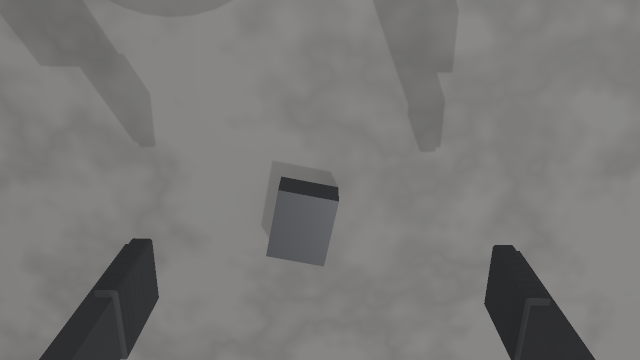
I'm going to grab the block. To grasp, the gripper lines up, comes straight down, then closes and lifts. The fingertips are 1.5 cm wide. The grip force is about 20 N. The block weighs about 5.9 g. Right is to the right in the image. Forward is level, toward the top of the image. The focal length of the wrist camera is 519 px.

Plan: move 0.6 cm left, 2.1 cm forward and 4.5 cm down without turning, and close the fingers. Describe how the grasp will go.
The fingers miss it, and close on air.

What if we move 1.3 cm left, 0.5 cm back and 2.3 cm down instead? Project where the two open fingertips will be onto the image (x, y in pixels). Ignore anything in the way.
[138, 242] and [420, 247]

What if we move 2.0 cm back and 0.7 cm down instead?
[172, 314] and [473, 320]

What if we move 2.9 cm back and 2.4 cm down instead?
[188, 308] and [456, 313]

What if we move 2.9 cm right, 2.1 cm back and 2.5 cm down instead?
[276, 286] and [547, 291]

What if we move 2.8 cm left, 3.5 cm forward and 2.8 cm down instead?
[76, 112] and [377, 117]

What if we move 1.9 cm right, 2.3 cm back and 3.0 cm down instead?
[248, 283] and [510, 288]

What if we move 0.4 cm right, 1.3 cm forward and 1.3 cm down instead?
[178, 205] and [494, 211]
